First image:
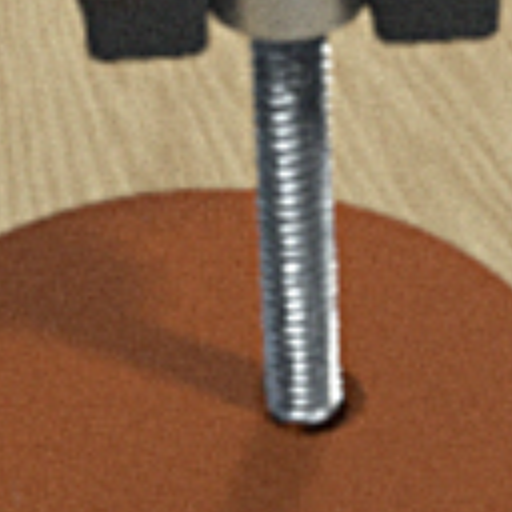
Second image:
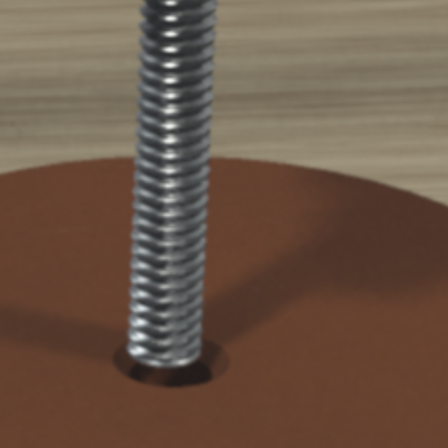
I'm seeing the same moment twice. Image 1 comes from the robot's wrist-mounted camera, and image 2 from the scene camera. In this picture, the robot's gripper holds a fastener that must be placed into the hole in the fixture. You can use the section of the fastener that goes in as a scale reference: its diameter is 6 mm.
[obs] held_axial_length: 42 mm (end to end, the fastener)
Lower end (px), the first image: (301, 400)
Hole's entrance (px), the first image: (309, 396)
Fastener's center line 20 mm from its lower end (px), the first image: (294, 199)
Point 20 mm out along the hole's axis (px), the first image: (305, 198)
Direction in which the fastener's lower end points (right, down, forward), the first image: [0.07, 0.87, 0.49]
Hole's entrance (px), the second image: (171, 359)
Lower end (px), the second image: (163, 353)
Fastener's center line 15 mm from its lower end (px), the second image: (171, 180)
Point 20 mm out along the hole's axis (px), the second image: (177, 128)
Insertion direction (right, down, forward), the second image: [0.01, 0.88, 0.48]
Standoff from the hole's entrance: 0.2 mm
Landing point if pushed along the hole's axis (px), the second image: (163, 355)
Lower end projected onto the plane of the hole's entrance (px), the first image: (301, 402)

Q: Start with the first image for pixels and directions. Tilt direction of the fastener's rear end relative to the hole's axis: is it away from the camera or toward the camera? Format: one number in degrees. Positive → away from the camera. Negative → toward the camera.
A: 0.7

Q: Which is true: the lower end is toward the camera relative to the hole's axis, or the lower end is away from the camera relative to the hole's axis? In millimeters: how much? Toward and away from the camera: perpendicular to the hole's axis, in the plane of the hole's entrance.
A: 0.7 mm toward

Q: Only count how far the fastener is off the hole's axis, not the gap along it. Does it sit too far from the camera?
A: No.

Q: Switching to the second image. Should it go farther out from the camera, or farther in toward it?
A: Farther in toward the camera, 0.7 mm.

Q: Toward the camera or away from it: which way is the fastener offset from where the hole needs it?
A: Away
